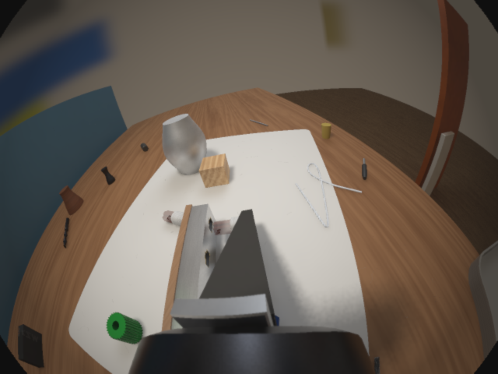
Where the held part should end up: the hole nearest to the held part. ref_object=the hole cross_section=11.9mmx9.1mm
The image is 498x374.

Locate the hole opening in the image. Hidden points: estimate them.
(210, 224)
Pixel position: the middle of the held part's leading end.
(215, 228)
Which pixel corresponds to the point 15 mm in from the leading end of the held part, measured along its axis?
(231, 226)
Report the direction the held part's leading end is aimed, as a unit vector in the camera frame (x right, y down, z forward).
[-0.98, 0.17, 0.05]
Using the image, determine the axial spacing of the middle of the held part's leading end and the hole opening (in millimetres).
4.4 mm
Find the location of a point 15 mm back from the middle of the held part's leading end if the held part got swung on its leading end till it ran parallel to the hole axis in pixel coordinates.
(231, 226)
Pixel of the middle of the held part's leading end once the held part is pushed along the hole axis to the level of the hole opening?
(210, 229)
